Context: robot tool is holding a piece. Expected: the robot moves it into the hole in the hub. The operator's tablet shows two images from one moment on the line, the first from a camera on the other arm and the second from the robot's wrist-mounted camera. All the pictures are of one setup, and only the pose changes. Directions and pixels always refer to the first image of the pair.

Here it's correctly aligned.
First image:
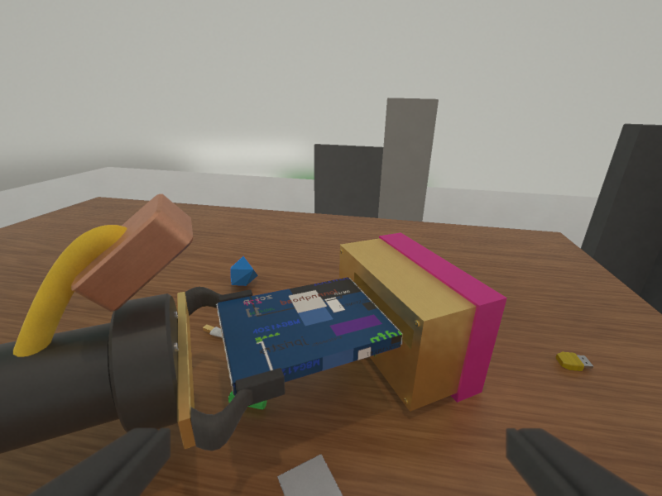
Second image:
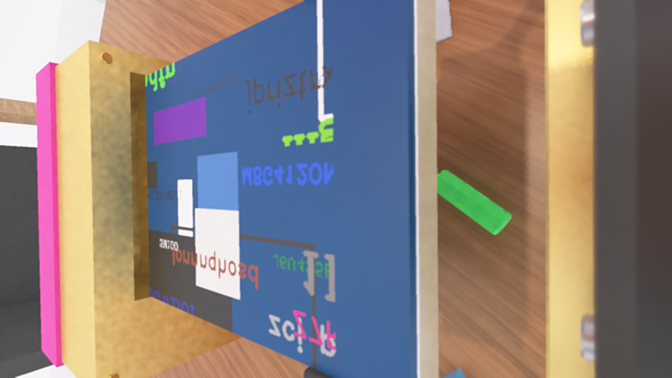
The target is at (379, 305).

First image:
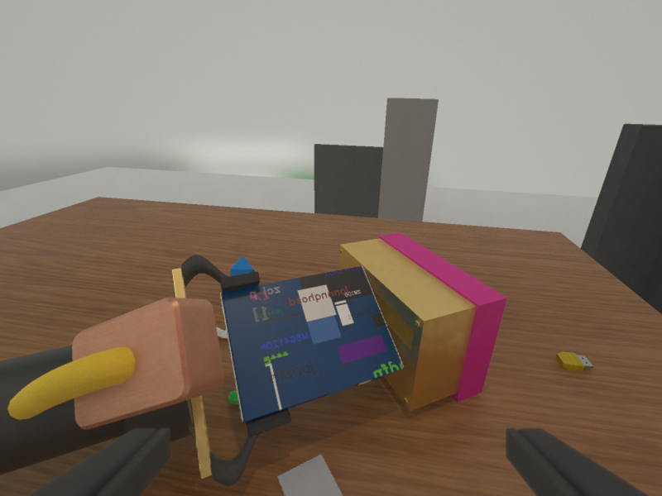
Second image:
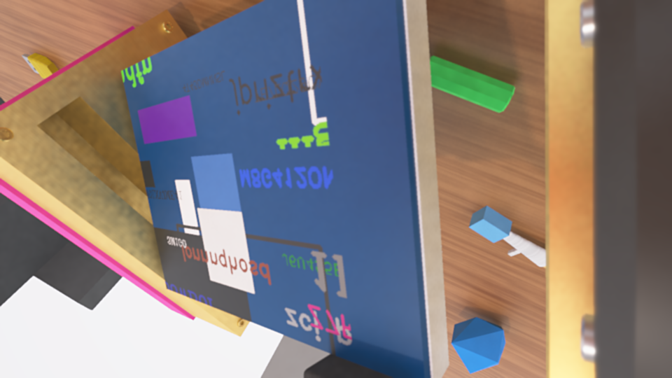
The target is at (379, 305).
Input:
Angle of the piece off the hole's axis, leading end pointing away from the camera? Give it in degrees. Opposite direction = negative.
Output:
0
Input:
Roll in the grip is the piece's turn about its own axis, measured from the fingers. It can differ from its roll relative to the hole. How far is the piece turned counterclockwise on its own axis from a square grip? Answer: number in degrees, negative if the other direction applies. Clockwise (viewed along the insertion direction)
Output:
10
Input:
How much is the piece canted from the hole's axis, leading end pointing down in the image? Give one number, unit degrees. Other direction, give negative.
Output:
0
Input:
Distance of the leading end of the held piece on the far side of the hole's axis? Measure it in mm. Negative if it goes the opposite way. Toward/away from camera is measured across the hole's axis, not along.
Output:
-2

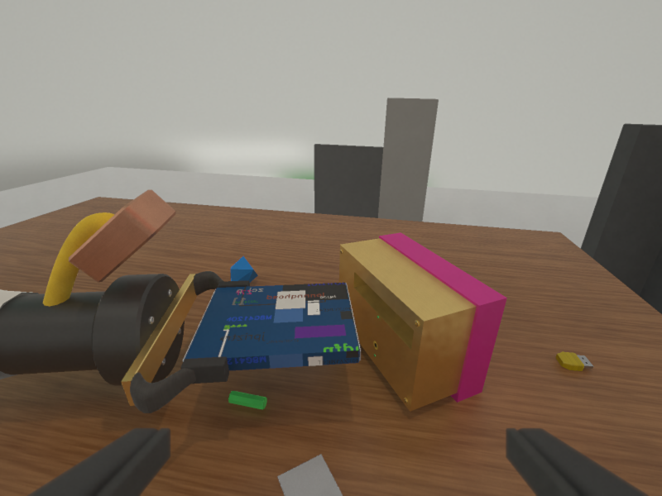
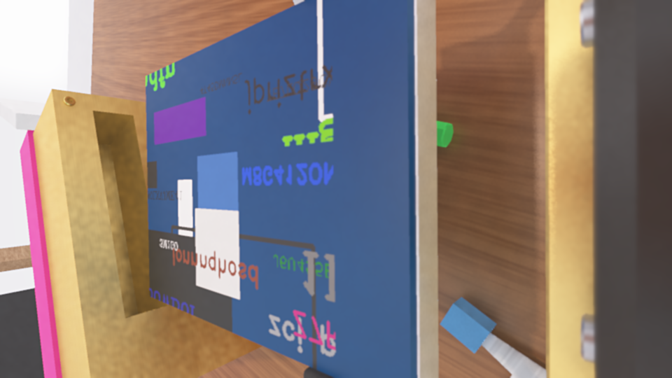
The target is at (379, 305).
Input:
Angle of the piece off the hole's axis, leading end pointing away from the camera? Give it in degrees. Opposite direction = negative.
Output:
-16
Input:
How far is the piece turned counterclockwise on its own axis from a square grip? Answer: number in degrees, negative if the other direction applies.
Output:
0
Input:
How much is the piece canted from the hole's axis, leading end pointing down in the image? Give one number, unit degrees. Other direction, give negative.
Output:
11
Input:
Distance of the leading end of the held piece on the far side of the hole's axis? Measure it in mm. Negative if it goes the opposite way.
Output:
2

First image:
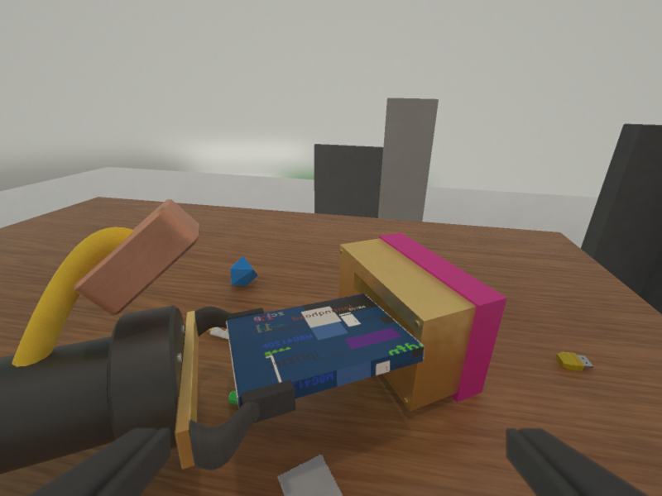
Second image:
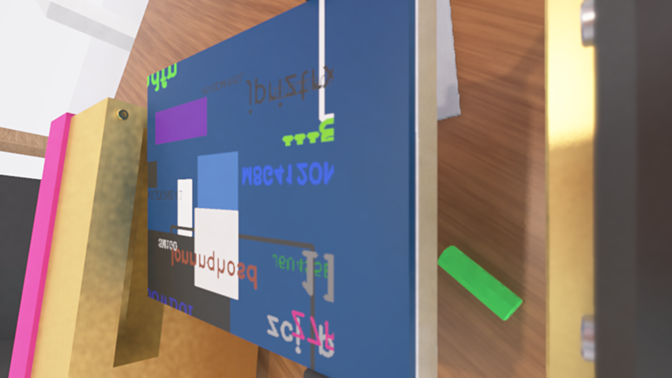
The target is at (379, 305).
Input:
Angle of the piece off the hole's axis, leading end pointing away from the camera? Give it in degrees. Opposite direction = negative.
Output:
-2
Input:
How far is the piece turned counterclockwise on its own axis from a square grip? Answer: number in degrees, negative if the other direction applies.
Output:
-1
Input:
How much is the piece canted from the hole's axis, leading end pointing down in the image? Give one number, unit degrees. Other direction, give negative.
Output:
2
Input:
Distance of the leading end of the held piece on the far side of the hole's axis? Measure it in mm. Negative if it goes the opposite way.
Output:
-18
